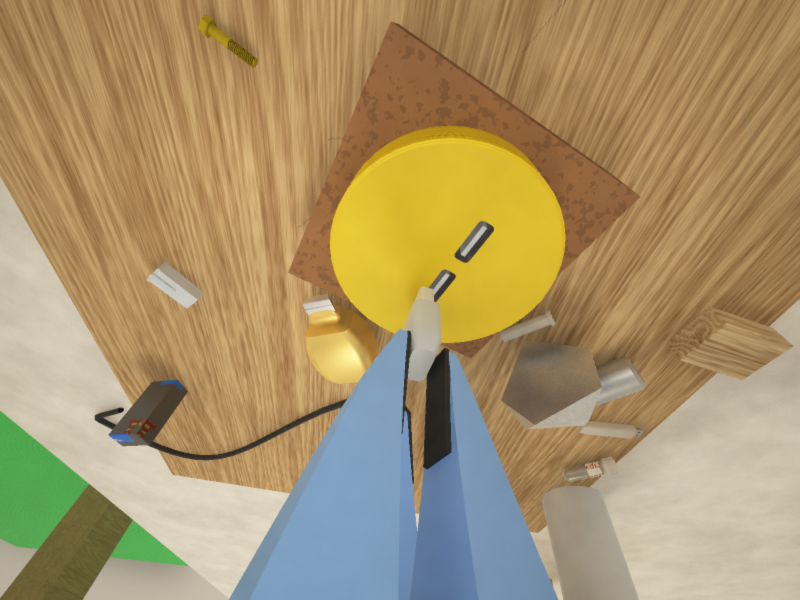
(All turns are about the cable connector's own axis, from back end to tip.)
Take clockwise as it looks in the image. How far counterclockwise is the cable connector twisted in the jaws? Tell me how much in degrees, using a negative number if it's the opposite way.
+13

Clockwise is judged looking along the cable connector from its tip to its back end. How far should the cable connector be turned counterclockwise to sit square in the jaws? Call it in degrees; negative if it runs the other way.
+13
